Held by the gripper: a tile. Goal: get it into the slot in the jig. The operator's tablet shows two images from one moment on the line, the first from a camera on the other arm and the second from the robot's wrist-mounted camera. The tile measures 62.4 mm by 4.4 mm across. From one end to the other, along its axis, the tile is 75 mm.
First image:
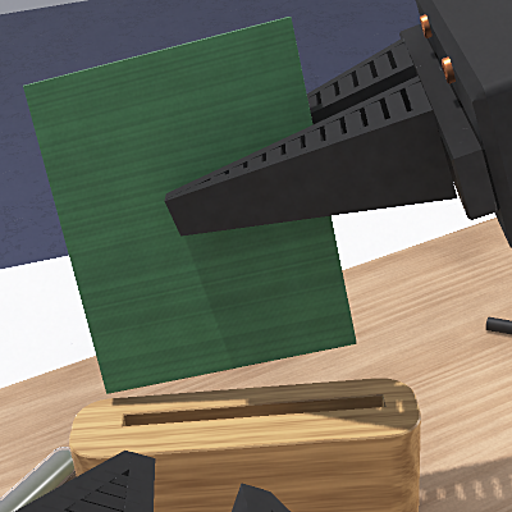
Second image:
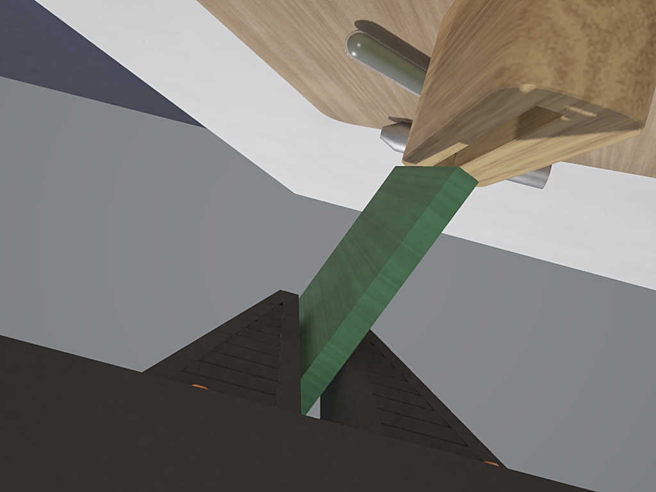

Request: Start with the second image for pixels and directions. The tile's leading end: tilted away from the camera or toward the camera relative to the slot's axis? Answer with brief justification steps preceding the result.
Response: If it were straight, the tile would be seen about 79° from end-on
It's seen about 83° from end-on
Its back end leans 83 - 79 = 4° away from the camera, so its leading end points toward the camera
Answer: Toward
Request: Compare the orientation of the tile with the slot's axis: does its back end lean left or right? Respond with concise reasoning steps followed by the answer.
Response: Leading end at (427, 171)
30 mm back along its center line: (344, 284)
If it were straight, that would be at (388, 307)
The difference has a component of 49.4 px left
At about 4.69 px/mm, that's 49.4 / 4.69 = 10.5 mm
Its back end leans asin(10.5 / 30) = 20° that way, so its leading end points right
Answer: Left
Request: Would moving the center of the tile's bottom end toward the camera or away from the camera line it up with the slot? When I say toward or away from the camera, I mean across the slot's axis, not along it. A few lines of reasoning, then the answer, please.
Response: The second image: leading end at (427, 171), slot at (482, 147)
The first image: leading end at (229, 367), slot at (251, 410)
Let g be the gap along the axis, d the offset away from the second image's camera, and s the offset to the right in the second image
s ≈ -9.6 mm
In the second image it looks 7.4 mm out along the axis: 0.97 g + 0.25 d + 0.01 s = 7.4
In the first image it looks -4.3 mm across the axis (right is positive): -0.98 d + 0.19 s = -4.3
Solving: g = 7.1 mm, d = 2.5 mm
Answer: Toward
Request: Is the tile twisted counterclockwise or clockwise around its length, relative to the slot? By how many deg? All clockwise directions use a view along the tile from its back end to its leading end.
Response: 2 degrees clockwise
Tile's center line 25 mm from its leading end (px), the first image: (206, 267)
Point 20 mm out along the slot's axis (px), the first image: (244, 339)
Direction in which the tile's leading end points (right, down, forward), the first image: [0.23, 0.94, 0.24]
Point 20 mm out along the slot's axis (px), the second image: (455, 241)
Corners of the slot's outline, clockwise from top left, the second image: (432, 167), (537, 106), (566, 115), (450, 172)
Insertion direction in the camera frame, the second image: [0.28, -0.96, 0.03]
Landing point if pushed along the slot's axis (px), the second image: (436, 139)
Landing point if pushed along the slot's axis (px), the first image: (232, 391)
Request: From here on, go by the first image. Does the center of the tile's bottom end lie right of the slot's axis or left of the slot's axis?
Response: Left
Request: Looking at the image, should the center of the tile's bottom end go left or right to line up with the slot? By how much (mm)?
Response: 4.2 mm right
